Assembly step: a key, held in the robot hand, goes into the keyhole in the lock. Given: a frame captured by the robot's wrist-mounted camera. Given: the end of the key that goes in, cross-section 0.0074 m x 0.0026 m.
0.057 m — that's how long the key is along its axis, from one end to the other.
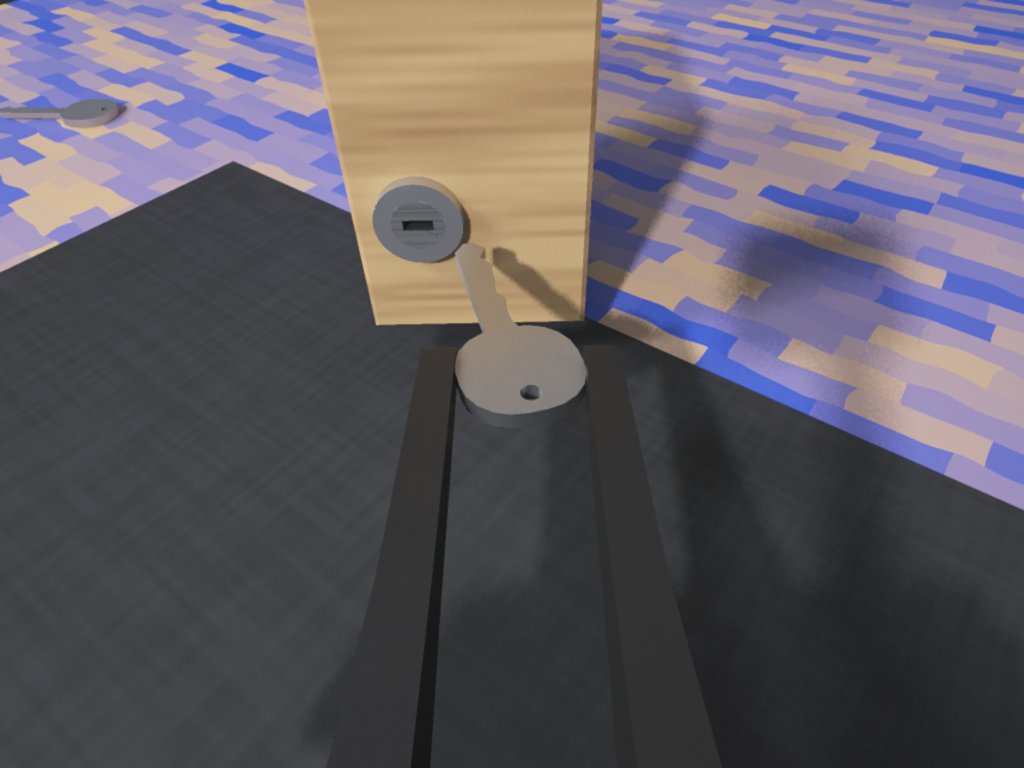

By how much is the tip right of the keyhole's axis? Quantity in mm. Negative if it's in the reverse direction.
12.6
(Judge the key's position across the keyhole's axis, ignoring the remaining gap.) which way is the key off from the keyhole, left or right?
right
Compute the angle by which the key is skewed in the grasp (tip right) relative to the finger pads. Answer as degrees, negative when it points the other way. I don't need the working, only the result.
-15
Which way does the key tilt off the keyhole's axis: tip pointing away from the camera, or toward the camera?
Away
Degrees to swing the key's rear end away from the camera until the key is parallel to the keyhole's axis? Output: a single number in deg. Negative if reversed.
5
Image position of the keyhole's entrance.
[418, 225]
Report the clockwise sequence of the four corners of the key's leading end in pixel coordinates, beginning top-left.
[463, 244], [472, 242], [473, 252], [464, 253]
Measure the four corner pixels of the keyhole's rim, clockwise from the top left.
[401, 220], [432, 220], [434, 230], [403, 230]
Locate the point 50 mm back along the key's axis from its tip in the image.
[526, 389]
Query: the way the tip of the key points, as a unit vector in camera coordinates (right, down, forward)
[-0.27, -0.66, 0.70]
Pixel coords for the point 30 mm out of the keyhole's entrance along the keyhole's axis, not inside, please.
[404, 302]
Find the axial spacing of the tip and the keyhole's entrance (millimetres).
9.7 mm
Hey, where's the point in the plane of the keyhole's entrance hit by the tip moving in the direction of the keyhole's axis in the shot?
[470, 225]
